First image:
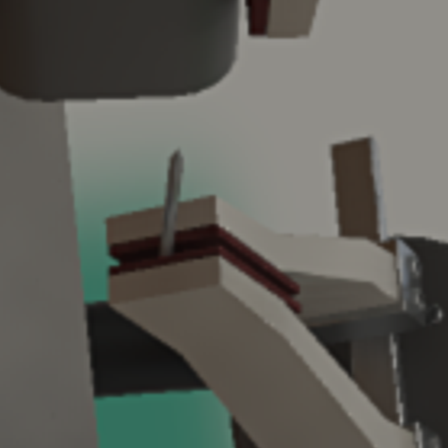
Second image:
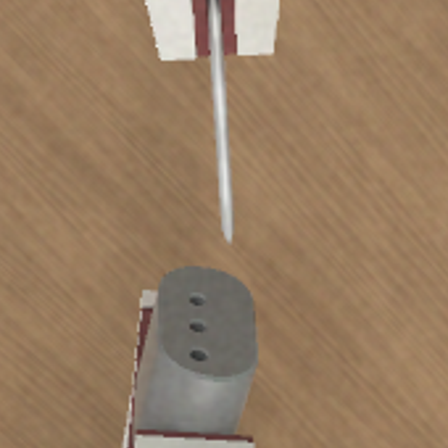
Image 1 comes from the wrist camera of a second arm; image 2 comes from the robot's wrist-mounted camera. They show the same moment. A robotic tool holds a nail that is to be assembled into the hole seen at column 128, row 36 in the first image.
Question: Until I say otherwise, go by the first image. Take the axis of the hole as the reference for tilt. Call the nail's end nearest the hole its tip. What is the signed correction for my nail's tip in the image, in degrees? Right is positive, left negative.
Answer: -1.9°

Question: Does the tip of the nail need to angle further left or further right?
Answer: Further left

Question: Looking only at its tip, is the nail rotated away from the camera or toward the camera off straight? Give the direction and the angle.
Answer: Toward the camera, 15.8°

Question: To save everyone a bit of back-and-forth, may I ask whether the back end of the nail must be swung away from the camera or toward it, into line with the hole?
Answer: Toward

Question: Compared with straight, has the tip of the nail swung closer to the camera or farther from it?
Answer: closer

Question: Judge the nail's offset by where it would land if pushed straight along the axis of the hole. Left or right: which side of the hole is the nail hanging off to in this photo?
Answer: right

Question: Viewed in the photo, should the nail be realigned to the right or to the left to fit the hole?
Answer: Left

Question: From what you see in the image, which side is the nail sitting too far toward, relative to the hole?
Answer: The right
